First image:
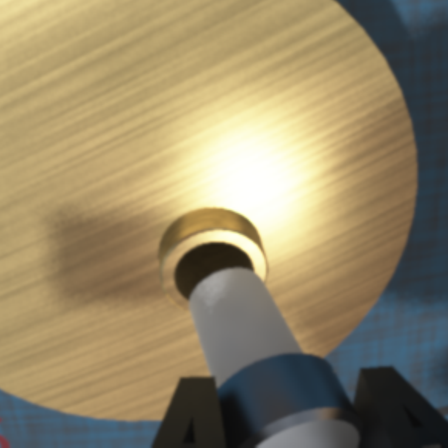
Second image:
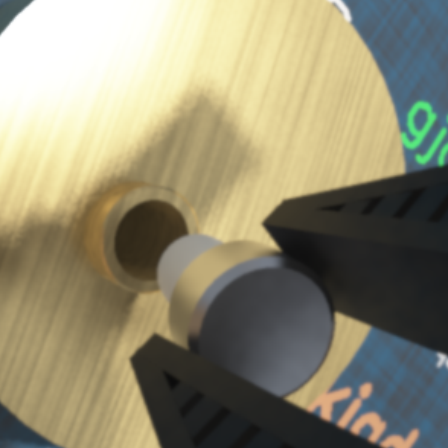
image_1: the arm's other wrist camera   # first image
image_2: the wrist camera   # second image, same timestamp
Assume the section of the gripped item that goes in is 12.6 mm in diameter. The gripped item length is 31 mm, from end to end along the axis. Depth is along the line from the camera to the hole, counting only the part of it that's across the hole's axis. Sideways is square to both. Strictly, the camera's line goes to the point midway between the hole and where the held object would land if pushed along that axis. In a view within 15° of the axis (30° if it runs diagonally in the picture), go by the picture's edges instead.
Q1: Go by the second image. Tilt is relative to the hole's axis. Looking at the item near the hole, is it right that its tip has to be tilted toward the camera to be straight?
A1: Yes
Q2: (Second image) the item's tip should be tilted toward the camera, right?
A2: yes
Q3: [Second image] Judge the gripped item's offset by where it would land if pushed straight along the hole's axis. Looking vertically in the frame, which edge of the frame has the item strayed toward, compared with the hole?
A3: The bottom edge
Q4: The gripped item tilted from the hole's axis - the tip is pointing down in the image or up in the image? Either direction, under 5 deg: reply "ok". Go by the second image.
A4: Up
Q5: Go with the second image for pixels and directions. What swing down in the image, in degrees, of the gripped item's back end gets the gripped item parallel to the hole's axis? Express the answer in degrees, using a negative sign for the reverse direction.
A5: -7
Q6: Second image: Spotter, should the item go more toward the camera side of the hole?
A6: Yes
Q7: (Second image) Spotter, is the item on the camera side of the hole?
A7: No
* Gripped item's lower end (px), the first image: (227, 297)
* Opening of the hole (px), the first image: (214, 274)
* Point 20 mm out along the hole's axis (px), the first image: (227, 353)
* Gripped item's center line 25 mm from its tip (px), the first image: (283, 426)
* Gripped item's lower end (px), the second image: (196, 272)
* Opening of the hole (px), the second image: (152, 240)
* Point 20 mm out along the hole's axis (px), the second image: (216, 263)
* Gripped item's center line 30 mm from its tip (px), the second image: (264, 333)
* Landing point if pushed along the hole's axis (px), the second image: (161, 258)
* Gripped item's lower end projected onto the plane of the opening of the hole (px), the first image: (219, 256)
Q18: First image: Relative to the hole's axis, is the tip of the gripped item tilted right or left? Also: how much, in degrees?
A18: Left, 10 deg
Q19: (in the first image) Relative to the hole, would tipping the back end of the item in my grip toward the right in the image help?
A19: No
